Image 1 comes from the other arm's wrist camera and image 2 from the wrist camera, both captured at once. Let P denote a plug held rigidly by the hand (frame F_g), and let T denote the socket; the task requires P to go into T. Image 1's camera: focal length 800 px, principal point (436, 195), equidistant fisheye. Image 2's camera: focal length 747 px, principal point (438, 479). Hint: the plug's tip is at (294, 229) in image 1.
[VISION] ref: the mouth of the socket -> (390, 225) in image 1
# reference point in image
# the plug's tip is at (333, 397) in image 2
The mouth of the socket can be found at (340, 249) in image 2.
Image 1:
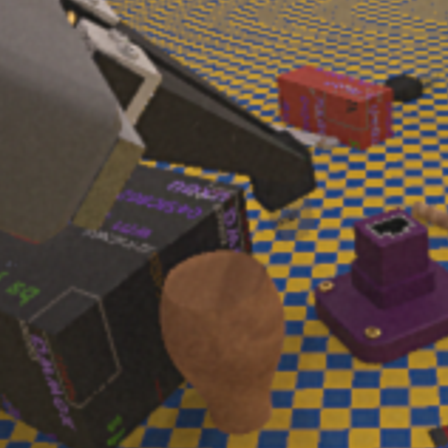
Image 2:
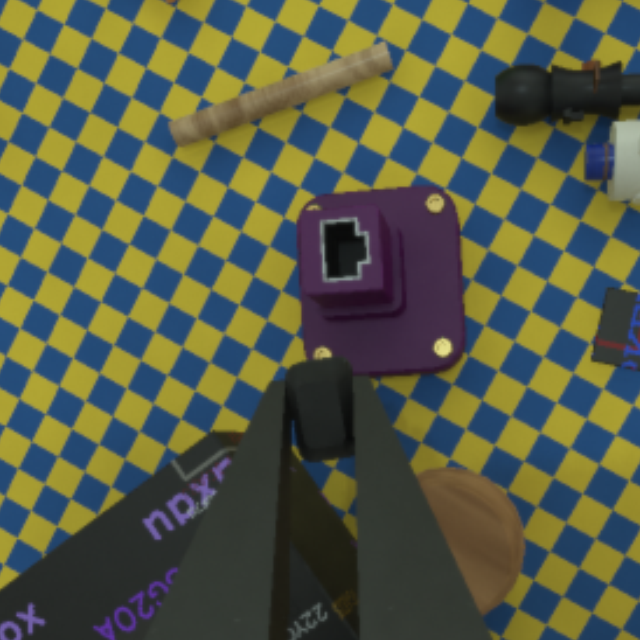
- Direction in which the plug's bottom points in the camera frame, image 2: [-0.07, -0.19, 0.98]
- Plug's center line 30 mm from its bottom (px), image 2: (322, 412)
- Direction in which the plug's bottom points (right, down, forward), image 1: [0.05, 0.75, 0.66]

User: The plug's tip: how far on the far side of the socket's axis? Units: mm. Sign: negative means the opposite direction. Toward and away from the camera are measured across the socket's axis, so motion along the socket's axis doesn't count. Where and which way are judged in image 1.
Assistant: -13.7

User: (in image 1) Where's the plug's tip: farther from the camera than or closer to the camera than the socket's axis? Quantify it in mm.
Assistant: Closer, 13.7 mm
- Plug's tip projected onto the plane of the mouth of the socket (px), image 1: (296, 254)

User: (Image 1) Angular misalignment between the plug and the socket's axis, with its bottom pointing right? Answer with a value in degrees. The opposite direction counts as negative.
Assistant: 4

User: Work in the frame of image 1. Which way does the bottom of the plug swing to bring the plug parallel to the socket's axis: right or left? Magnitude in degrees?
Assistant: Left, 4 deg

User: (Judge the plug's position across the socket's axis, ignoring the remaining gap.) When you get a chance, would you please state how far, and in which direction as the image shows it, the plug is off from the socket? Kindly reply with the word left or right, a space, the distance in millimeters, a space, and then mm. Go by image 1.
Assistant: left 30.8 mm

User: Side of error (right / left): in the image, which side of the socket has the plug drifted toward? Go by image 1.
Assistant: Left
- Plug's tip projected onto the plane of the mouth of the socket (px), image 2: (342, 400)

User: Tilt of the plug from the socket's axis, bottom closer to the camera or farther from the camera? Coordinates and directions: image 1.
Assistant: Farther
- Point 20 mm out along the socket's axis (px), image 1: (388, 171)

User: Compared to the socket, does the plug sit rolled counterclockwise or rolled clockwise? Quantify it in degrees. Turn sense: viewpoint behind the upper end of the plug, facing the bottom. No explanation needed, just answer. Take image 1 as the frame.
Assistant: Counterclockwise, 5 deg
